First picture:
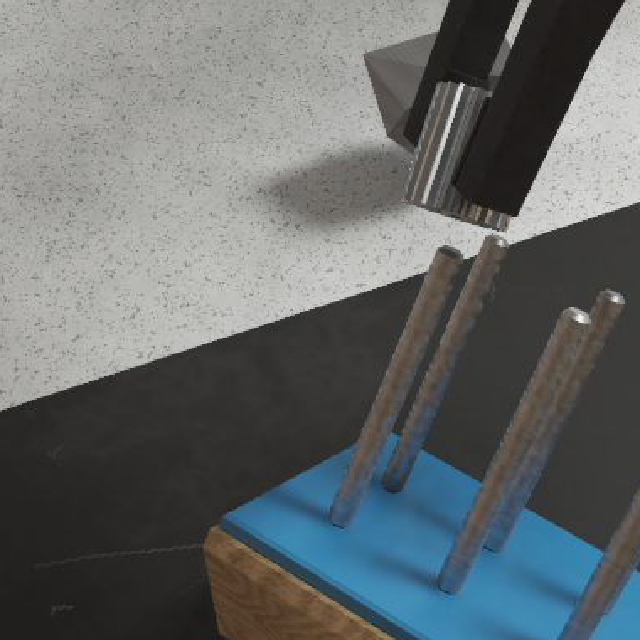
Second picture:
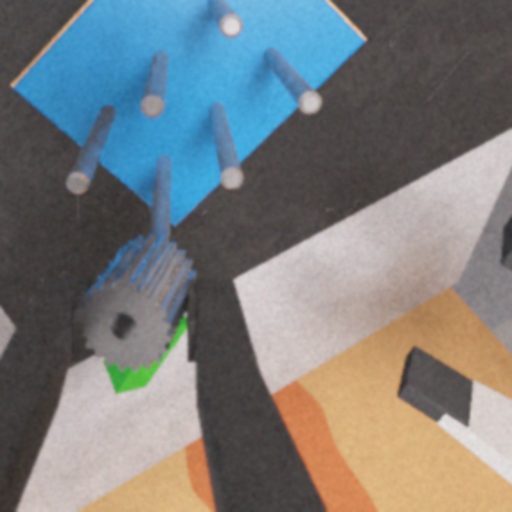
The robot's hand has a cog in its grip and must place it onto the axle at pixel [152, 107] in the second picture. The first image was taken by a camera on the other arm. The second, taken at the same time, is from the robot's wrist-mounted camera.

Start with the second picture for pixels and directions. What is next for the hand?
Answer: Tilt the cog's back end 15° right, pivoting on its leading end. Move the cog 4.7 mm left and 38.0 mm to the near side. Then push it straight on.
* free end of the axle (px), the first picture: (614, 293)
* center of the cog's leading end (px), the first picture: (453, 215)
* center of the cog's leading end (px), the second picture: (155, 274)
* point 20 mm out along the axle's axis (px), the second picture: (147, 136)
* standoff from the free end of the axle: 5.7 mm
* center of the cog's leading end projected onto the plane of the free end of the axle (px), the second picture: (156, 261)
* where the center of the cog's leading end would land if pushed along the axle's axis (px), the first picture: (440, 245)

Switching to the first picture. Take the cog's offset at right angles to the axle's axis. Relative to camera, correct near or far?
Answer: Far

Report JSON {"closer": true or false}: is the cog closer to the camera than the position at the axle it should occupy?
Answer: {"closer": true}
